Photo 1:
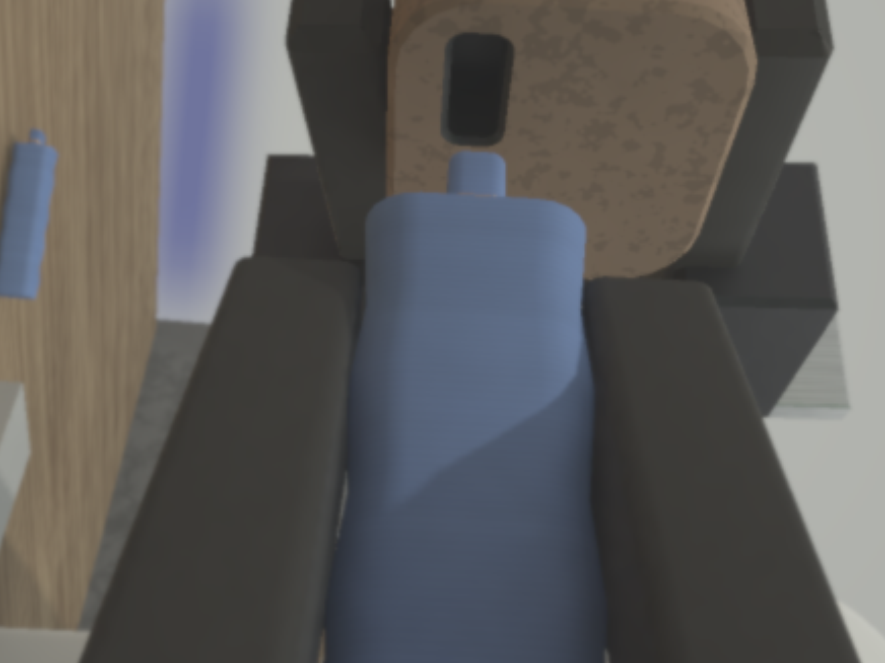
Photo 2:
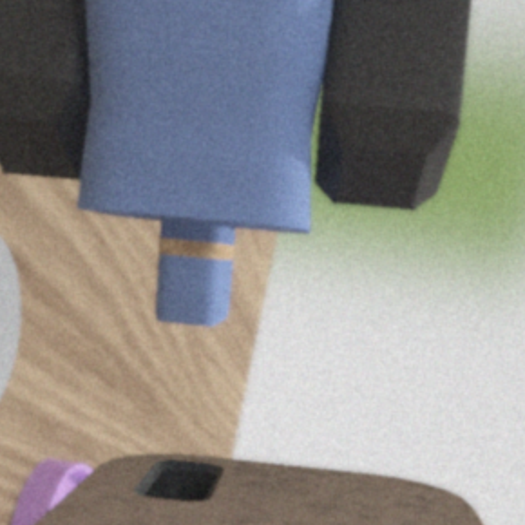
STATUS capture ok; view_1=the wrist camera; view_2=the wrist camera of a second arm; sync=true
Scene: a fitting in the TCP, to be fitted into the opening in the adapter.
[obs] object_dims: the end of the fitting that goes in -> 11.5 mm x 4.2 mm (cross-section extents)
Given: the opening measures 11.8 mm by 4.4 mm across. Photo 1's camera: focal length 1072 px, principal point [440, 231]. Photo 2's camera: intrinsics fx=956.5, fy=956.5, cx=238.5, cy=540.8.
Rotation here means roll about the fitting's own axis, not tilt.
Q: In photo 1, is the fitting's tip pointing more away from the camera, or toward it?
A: away
